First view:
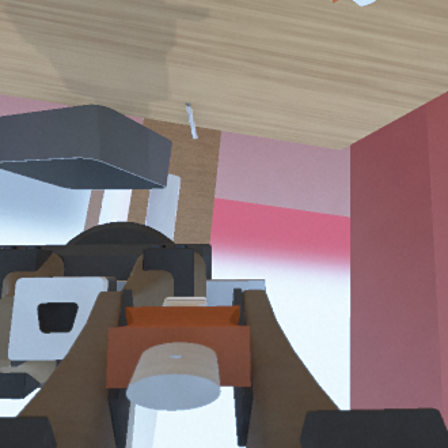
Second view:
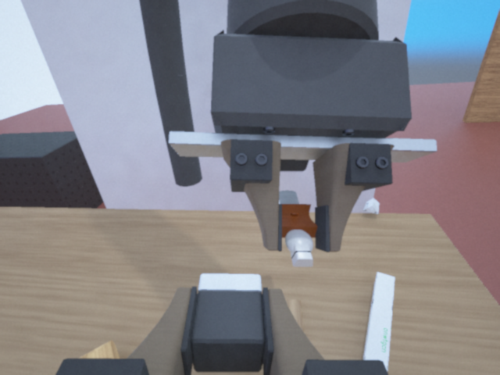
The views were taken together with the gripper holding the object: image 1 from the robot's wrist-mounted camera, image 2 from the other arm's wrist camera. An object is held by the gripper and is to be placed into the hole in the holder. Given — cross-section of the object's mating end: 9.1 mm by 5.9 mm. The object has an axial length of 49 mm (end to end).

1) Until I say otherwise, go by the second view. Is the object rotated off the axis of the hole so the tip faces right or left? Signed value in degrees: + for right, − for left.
0.2
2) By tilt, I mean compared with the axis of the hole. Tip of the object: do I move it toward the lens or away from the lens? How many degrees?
Toward the lens, 6.1°
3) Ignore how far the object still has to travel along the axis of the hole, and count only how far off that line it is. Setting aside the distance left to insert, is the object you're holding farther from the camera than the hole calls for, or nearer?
Farther
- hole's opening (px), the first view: (56, 317)
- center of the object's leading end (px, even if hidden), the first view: (185, 310)
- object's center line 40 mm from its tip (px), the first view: (177, 368)
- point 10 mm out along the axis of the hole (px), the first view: (45, 321)
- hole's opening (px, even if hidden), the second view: (230, 290)
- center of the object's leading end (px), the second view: (304, 262)
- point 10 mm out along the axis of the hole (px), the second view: (231, 269)
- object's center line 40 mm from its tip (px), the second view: (289, 202)
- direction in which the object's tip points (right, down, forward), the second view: [0.03, 0.61, -0.79]
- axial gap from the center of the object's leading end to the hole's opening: 1.66 cm
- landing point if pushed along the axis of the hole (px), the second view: (312, 295)
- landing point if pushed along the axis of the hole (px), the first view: (186, 305)
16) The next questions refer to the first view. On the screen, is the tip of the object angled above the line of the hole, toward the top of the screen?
Yes
